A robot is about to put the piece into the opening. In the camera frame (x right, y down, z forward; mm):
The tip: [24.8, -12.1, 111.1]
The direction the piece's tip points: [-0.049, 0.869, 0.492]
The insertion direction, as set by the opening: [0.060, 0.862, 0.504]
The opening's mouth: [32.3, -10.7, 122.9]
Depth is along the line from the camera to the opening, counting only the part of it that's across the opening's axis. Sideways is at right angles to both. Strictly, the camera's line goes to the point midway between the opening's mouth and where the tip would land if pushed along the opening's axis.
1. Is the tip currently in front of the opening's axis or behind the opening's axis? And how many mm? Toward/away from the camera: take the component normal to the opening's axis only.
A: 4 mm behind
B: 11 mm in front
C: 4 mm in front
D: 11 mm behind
B

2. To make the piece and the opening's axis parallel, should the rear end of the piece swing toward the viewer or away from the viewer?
Toward

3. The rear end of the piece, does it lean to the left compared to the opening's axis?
No

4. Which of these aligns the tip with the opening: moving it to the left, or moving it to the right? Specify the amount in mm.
Right, 5 mm
